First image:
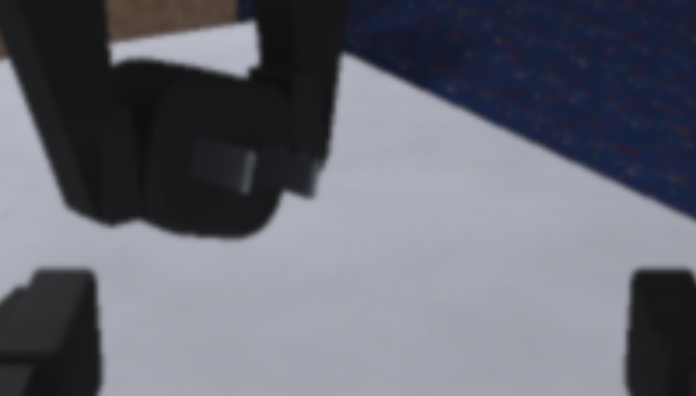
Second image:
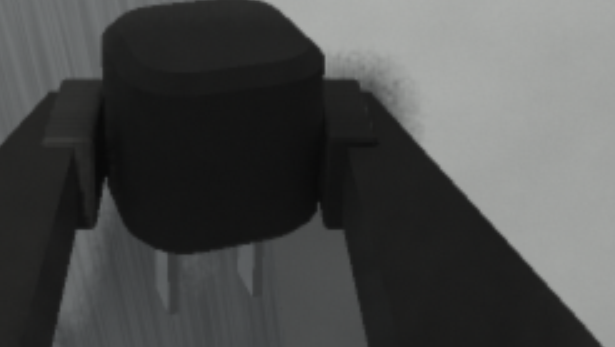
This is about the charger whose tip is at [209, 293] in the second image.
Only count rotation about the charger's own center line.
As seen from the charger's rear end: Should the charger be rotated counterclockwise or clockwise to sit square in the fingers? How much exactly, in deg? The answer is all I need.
clockwise, 18.1°

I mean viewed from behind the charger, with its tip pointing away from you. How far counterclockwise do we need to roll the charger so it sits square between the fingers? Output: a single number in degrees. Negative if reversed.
-18.1

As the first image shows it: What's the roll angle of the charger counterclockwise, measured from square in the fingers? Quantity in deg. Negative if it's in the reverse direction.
-18.1

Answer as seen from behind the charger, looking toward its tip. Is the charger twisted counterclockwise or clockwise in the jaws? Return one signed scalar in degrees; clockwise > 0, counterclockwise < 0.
-18.1
